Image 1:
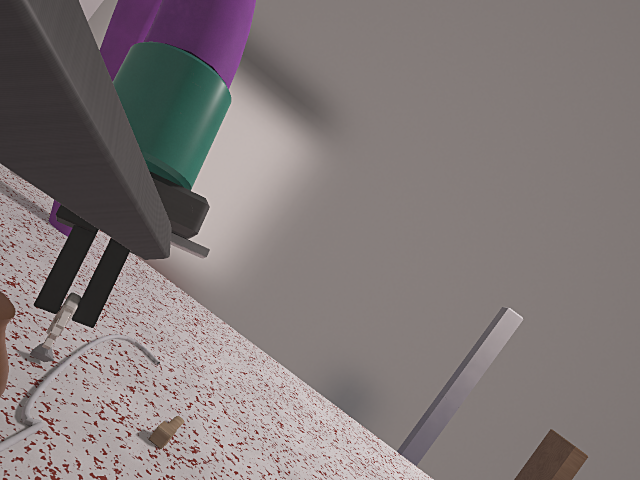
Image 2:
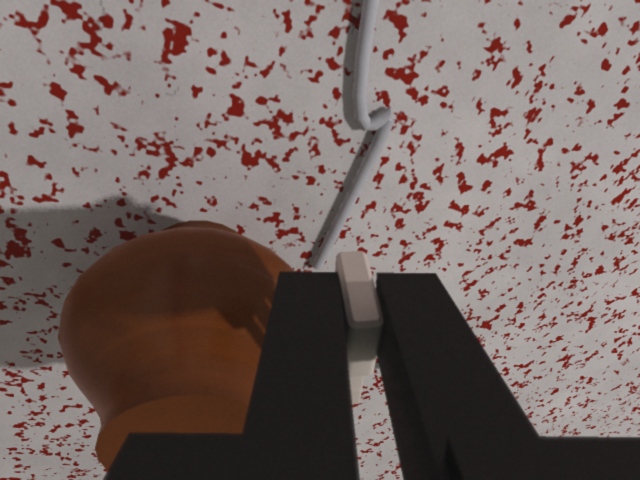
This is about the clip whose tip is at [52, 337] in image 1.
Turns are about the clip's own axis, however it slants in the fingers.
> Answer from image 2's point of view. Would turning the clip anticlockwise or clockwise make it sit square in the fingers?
clockwise

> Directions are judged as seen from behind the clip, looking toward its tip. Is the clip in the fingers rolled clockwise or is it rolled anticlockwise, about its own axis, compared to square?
anticlockwise

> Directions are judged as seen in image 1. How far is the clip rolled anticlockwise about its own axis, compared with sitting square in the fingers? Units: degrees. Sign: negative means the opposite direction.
-6

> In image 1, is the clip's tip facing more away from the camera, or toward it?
toward
